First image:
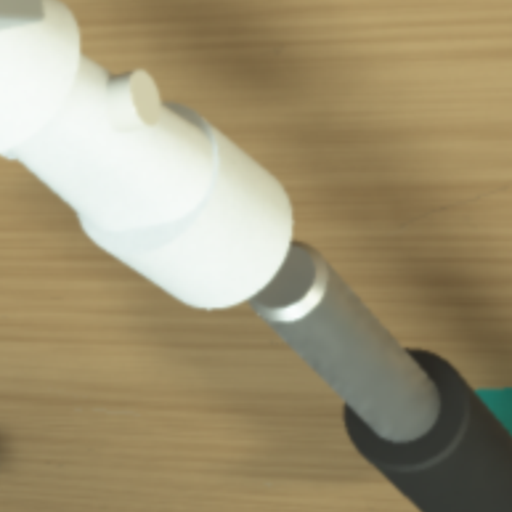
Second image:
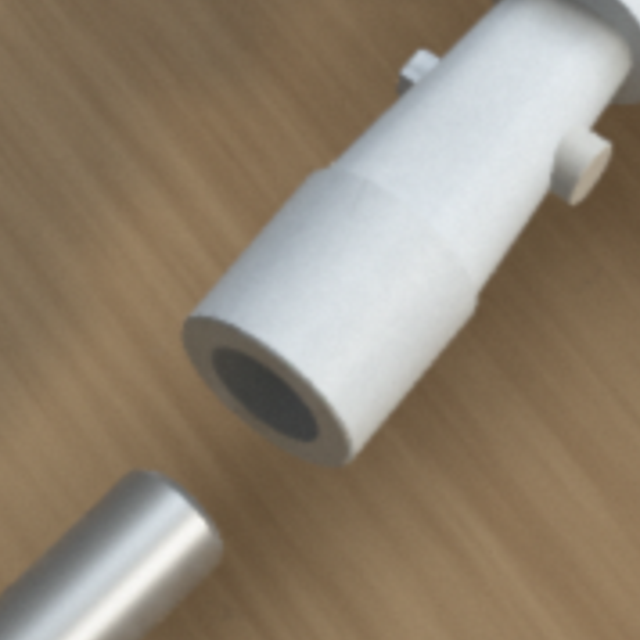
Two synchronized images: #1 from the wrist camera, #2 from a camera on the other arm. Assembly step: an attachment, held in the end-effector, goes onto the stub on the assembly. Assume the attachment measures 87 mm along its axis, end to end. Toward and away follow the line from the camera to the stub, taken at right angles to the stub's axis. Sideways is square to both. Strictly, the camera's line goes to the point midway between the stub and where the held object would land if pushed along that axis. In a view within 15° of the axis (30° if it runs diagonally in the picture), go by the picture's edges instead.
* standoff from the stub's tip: 13 mm
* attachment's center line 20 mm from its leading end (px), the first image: [132, 167]
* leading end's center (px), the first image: [222, 234]
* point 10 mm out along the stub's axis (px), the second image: [264, 430]
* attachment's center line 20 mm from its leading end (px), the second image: [406, 226]
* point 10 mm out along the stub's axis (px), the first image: [249, 241]
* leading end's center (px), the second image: [264, 394]
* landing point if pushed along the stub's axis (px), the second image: [162, 492]
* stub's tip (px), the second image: [182, 509]
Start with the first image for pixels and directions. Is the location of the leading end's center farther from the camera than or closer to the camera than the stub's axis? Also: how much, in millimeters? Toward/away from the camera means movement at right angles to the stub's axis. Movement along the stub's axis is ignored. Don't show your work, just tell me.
1 mm farther
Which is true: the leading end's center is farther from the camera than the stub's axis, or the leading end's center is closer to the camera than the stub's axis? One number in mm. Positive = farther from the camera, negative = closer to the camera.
1
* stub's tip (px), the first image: [281, 276]
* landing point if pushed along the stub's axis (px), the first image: [264, 278]
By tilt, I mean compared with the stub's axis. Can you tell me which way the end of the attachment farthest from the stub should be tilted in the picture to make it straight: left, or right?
Right
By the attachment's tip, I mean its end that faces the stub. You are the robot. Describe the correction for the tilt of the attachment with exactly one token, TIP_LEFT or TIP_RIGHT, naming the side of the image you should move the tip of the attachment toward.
TIP_LEFT
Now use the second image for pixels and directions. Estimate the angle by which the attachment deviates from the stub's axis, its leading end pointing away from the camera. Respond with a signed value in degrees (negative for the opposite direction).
1
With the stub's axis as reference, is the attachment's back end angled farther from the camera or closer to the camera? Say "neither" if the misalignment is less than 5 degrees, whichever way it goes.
neither
